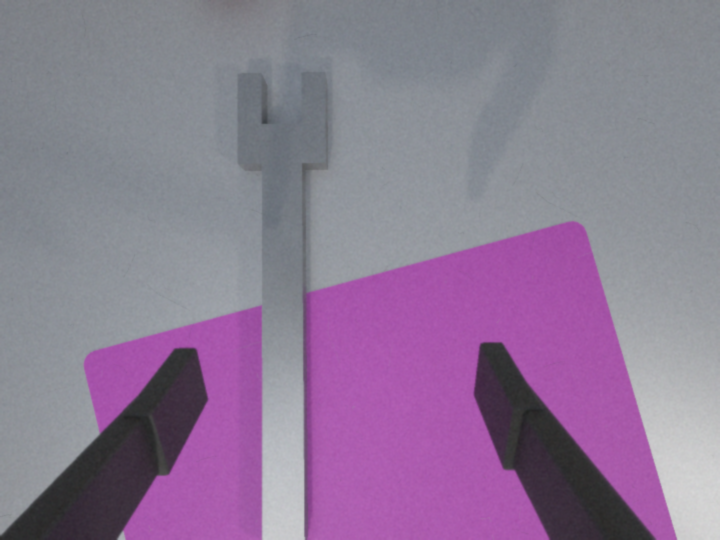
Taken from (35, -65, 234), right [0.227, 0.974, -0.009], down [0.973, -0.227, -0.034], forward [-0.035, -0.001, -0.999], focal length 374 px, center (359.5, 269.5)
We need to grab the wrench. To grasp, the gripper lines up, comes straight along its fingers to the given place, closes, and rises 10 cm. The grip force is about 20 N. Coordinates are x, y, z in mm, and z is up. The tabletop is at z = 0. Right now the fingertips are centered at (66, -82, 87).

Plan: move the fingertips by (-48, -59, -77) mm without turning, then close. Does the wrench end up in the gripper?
Yes.

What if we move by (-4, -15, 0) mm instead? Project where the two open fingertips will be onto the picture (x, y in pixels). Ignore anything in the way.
(164, 373) and (436, 368)

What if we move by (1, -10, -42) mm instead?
(220, 359) and (432, 356)

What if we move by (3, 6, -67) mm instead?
(265, 347) and (452, 344)

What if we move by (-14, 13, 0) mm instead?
(227, 330) and (499, 325)

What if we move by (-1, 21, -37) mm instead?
(277, 344) and (495, 340)

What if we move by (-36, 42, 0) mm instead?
(286, 259) and (557, 254)

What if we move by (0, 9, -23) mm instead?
(244, 357) and (479, 353)

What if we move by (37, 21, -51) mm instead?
(299, 411) and (503, 407)
